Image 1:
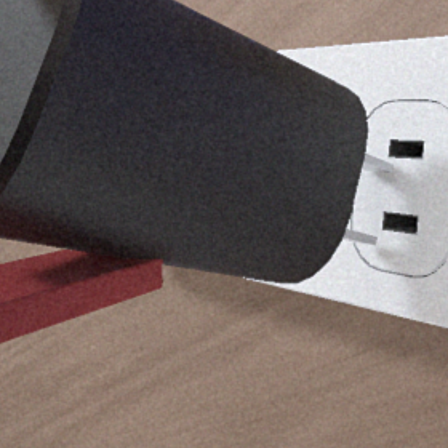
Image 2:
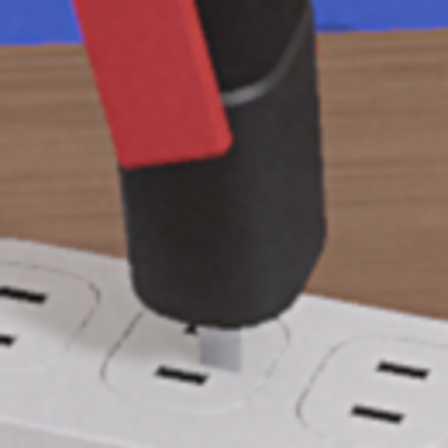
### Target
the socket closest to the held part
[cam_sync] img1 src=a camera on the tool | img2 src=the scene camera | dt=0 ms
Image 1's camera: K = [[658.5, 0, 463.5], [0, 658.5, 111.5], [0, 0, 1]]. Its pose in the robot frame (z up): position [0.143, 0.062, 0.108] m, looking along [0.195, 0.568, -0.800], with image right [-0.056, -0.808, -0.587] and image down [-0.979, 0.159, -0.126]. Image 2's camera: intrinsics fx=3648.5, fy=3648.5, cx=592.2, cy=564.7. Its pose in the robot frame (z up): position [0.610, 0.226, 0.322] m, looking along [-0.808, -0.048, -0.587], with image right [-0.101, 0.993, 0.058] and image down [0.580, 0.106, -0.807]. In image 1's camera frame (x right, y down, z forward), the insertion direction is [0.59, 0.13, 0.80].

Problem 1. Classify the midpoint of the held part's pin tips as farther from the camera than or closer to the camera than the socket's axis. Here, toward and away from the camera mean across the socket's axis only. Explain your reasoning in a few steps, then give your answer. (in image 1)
Image 1: tip at (373, 203), socket at (402, 185)
Image 2: tip at (236, 339), socket at (196, 353)
Let g be the gap along the axis, d the offset away from image 1's camera, and s the offset downward in image 1
s ≈ 3.3 mm
In image 1 it looks 4.9 mm out along the axis: 0.66 g + 0.75 d - 0.02 s = 4.9
In image 2 it looks 2.1 mm out along the axis: 0.84 g - 0.16 d + 0.52 s = 2.1
Solving: g = 1.5 mm, d = 5.3 mm
=> farther

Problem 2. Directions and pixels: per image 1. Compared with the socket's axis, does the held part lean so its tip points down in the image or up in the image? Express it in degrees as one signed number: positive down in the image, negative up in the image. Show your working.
Tip at (373, 203)
50 mm back along its center line: (88, 111)
If it were straight, that would be at (69, 197)
The difference has a component of 87.3 px up in the image
At about 8.66 px/mm, that's 87.3 / 8.66 = 10.1 mm
Its tail end leans asin(10.1 / 50) = 12° that way, so its tip points down in the image
=> 12

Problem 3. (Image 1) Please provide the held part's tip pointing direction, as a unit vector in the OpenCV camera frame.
[0.57, 0.32, 0.76]

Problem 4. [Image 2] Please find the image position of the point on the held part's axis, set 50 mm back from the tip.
(214, 83)

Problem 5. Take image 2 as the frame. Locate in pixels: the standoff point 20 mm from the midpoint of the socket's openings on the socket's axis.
(195, 239)

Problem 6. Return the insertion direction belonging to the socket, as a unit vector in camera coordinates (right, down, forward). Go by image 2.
[-0.06, 0.81, 0.59]

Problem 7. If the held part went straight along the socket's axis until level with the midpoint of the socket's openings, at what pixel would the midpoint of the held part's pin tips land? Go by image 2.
(236, 348)

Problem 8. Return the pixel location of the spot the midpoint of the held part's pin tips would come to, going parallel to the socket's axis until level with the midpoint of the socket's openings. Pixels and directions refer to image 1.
(379, 203)

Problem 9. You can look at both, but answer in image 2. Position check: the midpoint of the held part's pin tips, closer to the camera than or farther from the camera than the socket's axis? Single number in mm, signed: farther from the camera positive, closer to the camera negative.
1.5

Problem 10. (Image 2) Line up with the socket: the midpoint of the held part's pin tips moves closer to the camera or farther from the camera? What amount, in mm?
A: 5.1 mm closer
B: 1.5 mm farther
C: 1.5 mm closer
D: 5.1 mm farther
C

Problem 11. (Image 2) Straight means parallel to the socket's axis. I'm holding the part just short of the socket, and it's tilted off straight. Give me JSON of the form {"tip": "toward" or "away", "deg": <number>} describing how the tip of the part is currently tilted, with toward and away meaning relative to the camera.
{"tip": "away", "deg": 11}

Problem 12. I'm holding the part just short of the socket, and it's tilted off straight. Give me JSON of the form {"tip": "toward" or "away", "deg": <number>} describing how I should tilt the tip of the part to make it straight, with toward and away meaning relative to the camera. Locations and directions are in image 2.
{"tip": "toward", "deg": 11}

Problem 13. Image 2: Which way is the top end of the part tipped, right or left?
It's tipped left.

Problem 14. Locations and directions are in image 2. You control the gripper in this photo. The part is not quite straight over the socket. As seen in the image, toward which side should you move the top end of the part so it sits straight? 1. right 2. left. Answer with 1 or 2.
1
